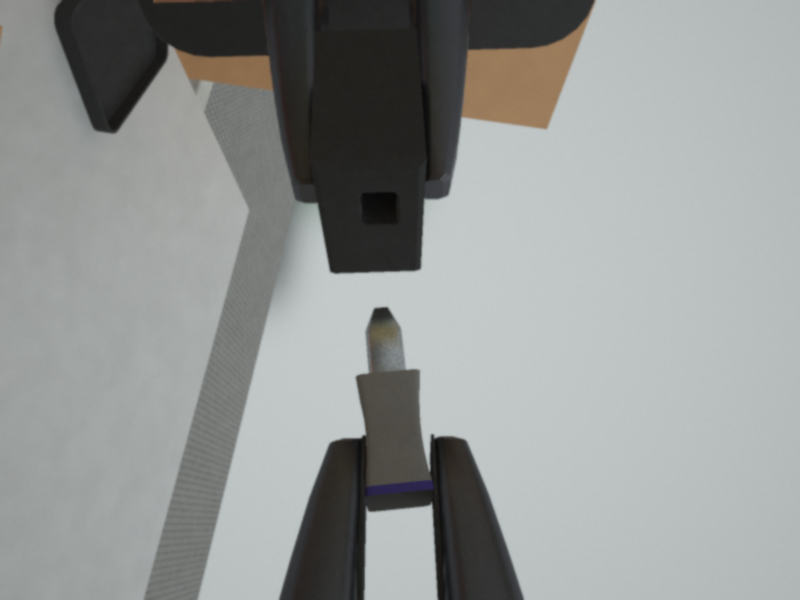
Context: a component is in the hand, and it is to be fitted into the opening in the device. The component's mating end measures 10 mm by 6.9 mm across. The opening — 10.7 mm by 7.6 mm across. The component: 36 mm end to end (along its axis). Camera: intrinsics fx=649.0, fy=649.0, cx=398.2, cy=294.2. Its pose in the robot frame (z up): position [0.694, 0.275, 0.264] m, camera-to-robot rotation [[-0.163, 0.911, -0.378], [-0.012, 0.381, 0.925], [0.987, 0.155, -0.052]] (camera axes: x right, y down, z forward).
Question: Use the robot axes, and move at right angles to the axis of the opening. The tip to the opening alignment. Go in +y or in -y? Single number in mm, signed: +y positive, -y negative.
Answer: -6.5
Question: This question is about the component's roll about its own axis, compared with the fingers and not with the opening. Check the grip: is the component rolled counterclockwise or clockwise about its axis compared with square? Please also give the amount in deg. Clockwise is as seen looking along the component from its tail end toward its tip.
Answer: 0.2° clockwise
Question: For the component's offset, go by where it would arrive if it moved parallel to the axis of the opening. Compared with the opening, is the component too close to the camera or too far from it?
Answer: Too far
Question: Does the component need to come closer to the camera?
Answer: Yes.
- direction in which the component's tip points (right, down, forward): [-0.10, -0.88, 0.45]
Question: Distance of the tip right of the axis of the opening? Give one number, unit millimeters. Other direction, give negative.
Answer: -0.2
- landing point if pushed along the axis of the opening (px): (379, 229)
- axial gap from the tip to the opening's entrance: 20.1 mm
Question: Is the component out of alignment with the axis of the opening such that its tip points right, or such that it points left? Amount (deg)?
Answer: 3.7° left
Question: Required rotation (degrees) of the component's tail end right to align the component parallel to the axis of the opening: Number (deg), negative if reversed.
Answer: -3.7
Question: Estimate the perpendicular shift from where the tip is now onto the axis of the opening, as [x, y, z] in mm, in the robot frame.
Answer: [-0.9, -6.5, 0.0]
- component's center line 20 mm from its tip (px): (390, 409)
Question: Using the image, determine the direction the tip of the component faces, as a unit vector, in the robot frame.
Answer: [-0.96, 0.08, -0.26]
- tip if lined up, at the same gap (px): (381, 295)
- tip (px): (381, 311)
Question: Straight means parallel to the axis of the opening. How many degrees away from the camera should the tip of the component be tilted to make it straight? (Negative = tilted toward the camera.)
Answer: 2.8°
